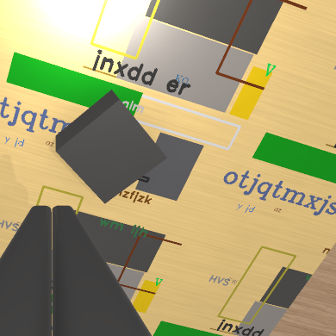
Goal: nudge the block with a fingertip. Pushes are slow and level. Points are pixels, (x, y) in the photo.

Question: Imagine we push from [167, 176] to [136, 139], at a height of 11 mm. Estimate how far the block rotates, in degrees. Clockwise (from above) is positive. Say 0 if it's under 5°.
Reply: -22
